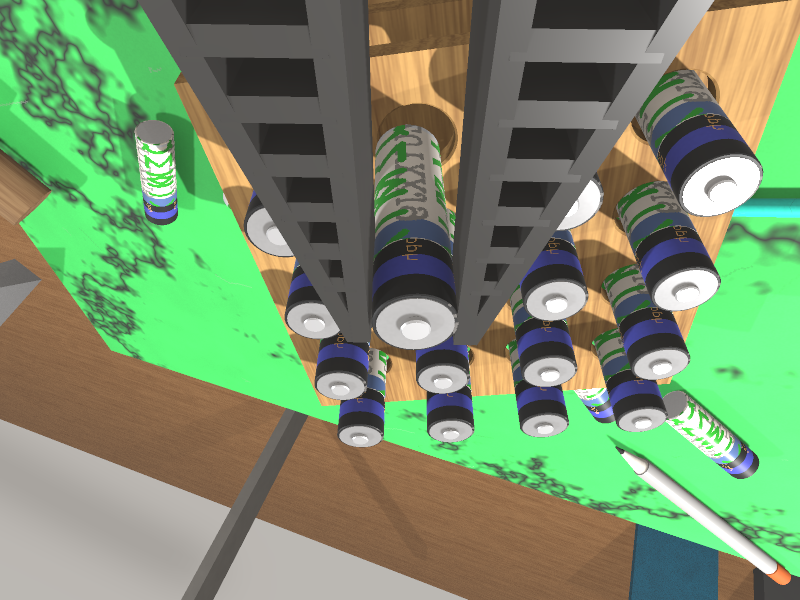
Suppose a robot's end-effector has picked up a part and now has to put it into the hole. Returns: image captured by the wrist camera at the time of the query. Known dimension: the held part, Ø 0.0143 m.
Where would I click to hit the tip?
[407, 152]
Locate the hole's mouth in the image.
[417, 140]
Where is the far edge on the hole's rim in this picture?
[417, 172]
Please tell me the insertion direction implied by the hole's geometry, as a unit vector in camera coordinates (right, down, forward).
[0.01, -0.74, 0.67]
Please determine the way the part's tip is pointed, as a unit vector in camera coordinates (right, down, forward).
[-0.02, -0.74, 0.67]
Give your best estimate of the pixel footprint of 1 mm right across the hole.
4.4
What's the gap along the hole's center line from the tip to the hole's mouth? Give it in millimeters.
3.6 mm
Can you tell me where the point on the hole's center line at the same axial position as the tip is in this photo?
[417, 149]
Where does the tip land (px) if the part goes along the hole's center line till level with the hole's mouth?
[407, 143]
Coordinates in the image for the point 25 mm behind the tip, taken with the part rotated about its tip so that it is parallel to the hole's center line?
[406, 225]
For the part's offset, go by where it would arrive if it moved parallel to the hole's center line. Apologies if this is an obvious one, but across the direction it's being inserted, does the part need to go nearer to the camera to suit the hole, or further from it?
nearer
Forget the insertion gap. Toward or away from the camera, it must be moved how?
Toward the camera
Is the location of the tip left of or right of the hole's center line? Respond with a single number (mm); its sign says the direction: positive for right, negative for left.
-2.2
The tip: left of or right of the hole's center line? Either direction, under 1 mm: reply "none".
left
